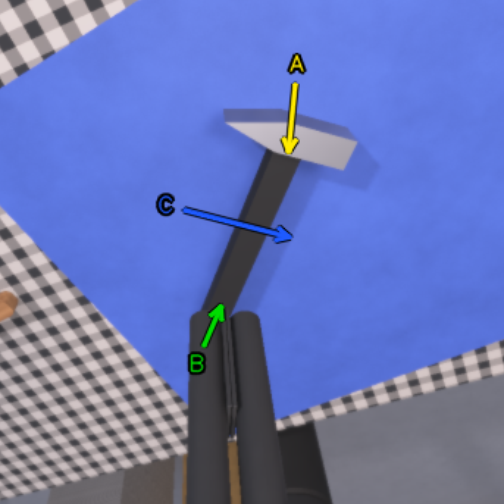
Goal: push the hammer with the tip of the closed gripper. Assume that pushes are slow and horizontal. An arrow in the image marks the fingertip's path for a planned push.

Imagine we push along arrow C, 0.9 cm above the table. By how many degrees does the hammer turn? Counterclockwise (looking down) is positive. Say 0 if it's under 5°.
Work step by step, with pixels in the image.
The push goes from [184, 210] to [289, 237].
In the image, it goes mostly right.
The center of mass is at [290, 150].
The push's line passes below the center of mass.
Pushing right, below the center of mass, turns it counterclockwise.
Answer: 33
